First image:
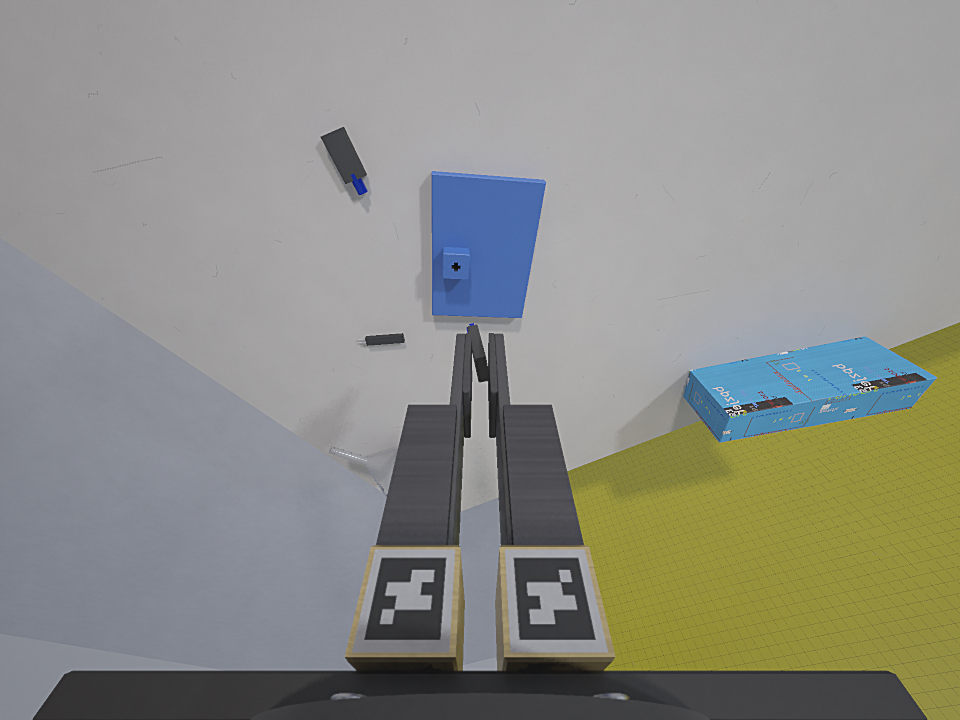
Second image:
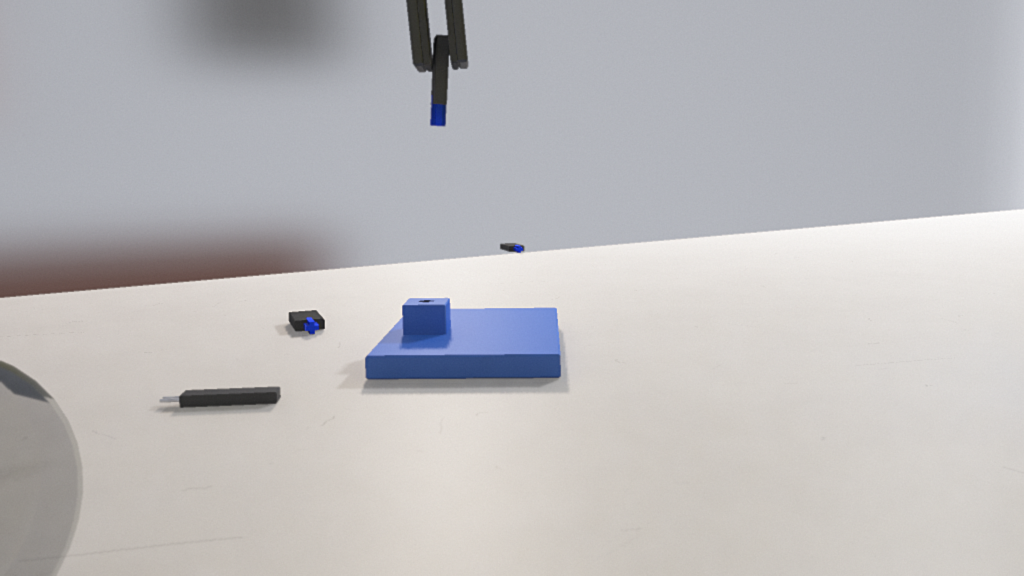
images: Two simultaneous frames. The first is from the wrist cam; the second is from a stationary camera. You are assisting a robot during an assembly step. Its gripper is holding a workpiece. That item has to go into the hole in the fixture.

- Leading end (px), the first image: [472, 328]
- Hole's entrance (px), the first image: [456, 267]
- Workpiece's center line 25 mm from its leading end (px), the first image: [480, 362]
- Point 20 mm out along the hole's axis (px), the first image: [456, 282]
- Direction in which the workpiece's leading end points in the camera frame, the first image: [-0.15, -0.61, 0.78]
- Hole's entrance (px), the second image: [426, 301]
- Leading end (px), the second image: [437, 126]
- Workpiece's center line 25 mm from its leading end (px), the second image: [441, 50]
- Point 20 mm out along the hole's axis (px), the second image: [424, 245]
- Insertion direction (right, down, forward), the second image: [0.02, 0.99, 0.15]
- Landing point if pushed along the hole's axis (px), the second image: [443, 302]
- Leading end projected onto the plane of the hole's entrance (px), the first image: [466, 272]
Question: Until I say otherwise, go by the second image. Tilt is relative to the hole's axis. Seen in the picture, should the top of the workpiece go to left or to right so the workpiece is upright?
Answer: left
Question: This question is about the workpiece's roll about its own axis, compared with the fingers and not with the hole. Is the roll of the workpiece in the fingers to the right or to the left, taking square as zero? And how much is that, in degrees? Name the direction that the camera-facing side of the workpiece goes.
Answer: Unclear from this view: somewhere between 1 deg right and 29 deg right. I'd look again from closer, or from another side.
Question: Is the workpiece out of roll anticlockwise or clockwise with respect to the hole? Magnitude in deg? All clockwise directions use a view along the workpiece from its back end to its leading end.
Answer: Can't tell exactly from this view: probably between 8 deg clockwise and 20 deg anticlockwise. A closer look or another angle would help.
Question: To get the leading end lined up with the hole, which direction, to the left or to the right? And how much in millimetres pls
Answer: Left, 6 mm
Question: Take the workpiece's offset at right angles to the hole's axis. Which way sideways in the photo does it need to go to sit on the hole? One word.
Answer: left
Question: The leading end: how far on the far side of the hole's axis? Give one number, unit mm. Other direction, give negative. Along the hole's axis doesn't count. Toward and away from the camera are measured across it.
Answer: -4
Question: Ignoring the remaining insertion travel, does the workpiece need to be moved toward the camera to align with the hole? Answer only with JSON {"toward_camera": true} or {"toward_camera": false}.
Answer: {"toward_camera": false}
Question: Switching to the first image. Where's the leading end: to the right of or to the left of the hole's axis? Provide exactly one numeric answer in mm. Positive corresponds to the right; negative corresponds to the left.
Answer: +6
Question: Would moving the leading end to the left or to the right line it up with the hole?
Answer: Left
